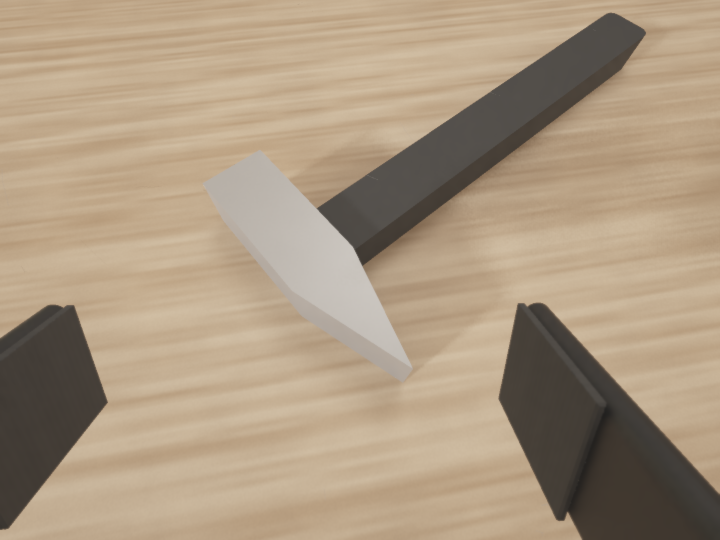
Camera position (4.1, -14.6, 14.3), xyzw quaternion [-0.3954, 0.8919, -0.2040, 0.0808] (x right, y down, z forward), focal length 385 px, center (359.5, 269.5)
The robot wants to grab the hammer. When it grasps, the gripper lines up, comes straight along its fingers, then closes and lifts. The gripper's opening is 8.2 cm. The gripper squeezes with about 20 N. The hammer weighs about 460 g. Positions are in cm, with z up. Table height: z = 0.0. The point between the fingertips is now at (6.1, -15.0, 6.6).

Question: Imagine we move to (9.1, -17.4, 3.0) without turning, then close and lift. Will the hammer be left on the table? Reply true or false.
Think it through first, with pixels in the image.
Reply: Open fingertips: (188, 260) and (440, 260)
Their height above the table: 3.0 cm
Way in: clear.
The fingers overlap it by 0.7 cm from their tips.
They meet a corner or a slope.
That's too steep for friction to hold.
Answer: true
